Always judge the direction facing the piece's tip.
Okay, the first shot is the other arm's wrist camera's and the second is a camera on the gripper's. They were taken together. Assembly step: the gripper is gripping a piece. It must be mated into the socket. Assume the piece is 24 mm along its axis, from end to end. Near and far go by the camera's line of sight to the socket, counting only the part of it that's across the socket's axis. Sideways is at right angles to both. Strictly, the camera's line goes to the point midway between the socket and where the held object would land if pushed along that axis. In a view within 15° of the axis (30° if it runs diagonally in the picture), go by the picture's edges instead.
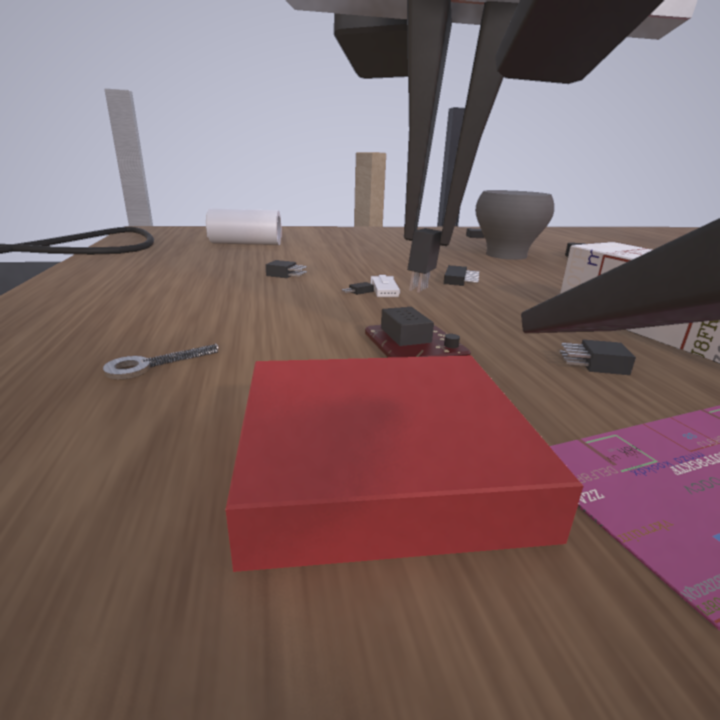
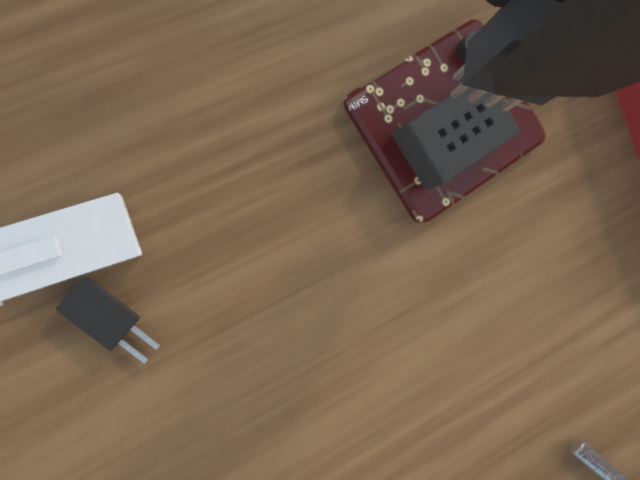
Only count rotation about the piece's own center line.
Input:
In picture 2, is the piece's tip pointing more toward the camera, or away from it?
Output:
Away

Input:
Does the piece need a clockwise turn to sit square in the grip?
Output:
Yes
